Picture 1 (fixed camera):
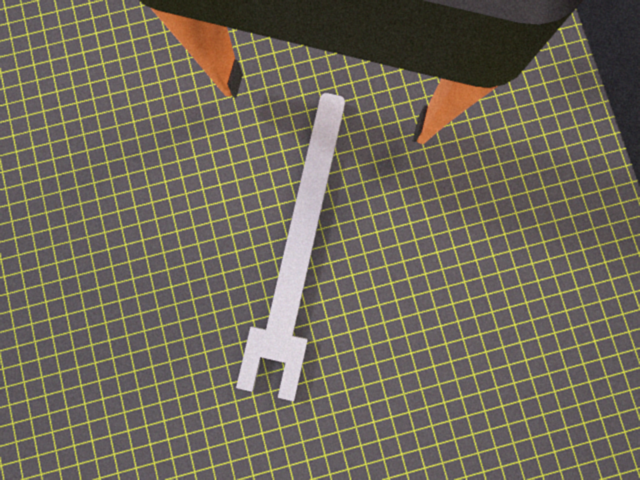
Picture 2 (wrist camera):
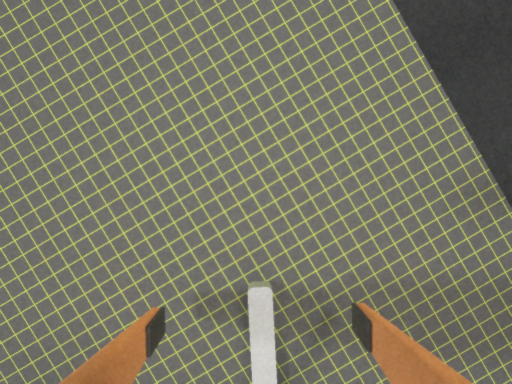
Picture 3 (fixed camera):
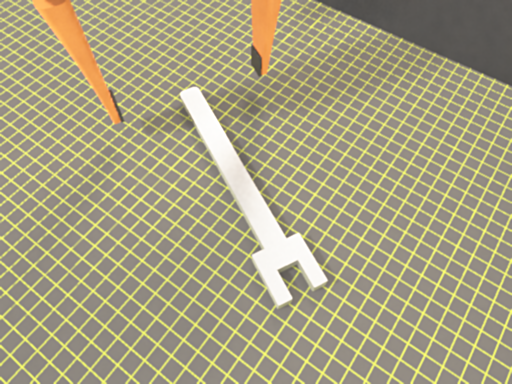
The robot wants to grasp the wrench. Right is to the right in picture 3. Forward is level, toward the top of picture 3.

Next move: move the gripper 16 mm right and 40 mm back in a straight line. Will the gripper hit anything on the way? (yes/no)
no
